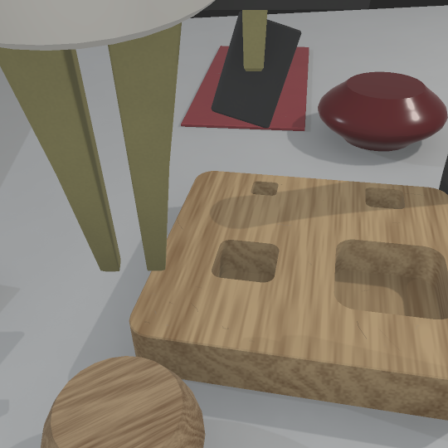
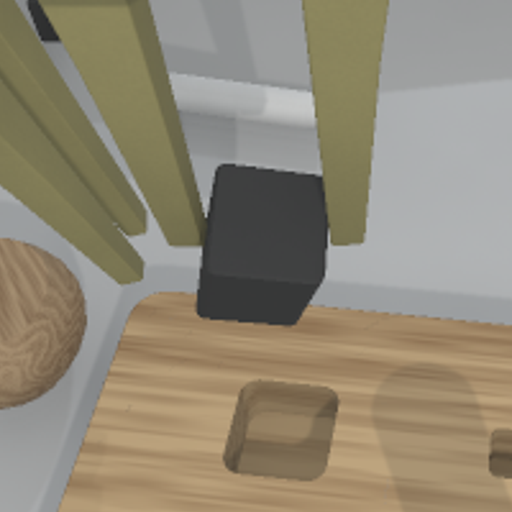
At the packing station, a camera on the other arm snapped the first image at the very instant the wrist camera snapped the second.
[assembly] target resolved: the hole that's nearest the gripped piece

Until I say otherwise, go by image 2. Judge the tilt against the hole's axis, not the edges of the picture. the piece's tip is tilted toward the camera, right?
no

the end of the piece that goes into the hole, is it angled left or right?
left

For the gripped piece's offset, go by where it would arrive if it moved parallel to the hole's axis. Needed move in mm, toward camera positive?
2.4 mm

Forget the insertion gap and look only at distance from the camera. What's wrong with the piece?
Too far from the camera.

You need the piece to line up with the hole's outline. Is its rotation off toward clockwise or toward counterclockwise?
It's off toward counterclockwise.

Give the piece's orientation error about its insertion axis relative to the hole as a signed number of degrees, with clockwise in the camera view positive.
-8°

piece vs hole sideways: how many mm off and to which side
1.2 mm, right

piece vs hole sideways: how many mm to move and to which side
1.2 mm, left
